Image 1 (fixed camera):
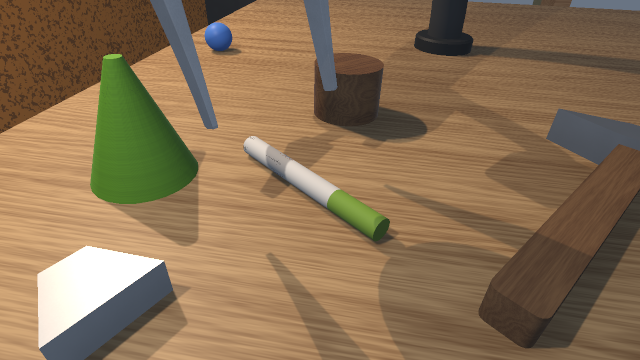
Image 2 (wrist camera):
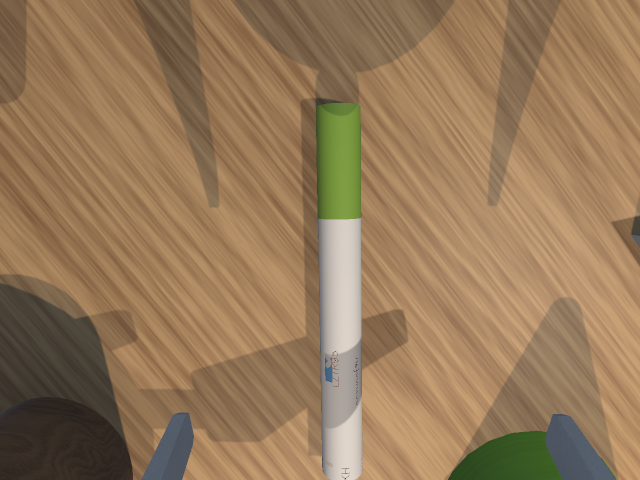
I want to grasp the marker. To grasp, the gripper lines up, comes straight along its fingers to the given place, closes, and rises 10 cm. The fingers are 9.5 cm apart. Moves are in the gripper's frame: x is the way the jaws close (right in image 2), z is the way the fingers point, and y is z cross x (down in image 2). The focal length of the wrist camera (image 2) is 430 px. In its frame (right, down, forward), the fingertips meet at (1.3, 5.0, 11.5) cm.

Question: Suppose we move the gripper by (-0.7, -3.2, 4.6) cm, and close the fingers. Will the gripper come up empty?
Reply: Yes.

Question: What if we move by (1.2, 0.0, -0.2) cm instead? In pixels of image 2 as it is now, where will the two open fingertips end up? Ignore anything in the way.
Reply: (235, 430) and (599, 432)

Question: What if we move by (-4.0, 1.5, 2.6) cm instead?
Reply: (103, 392) and (382, 393)

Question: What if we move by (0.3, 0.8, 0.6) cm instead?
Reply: (210, 427) and (541, 429)

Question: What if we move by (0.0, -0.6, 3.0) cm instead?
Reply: (215, 333) and (509, 333)
